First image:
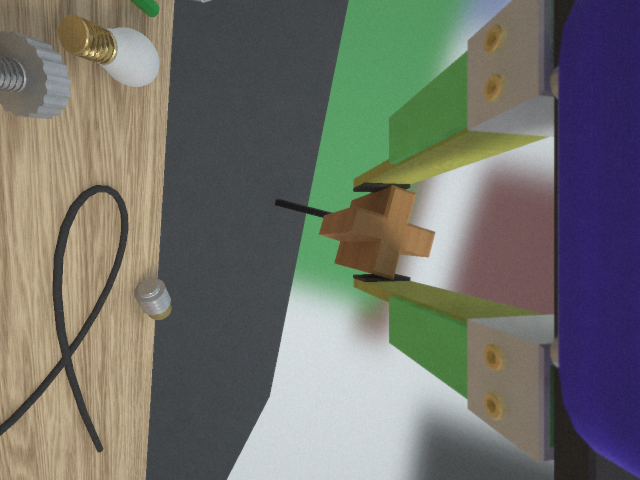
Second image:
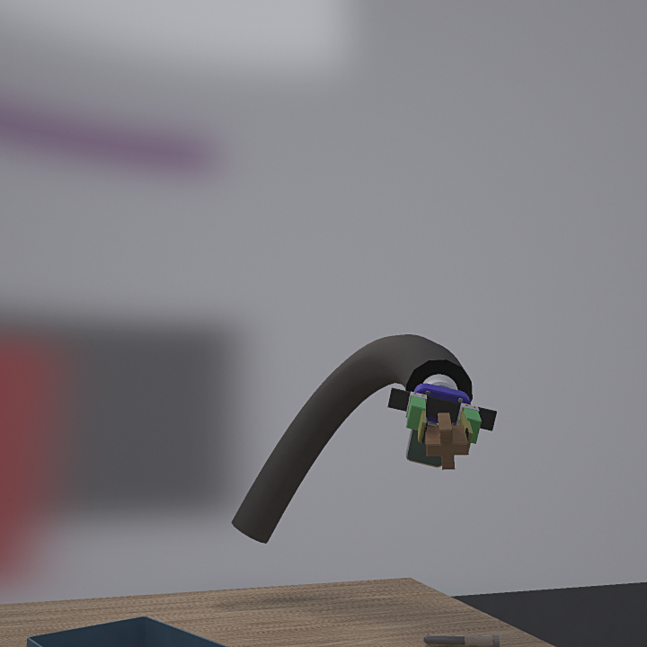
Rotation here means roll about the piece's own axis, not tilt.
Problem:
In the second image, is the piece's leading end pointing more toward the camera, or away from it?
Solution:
toward
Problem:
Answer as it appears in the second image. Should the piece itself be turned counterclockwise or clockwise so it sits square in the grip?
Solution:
clockwise
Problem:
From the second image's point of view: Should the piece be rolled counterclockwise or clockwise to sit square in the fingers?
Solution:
clockwise
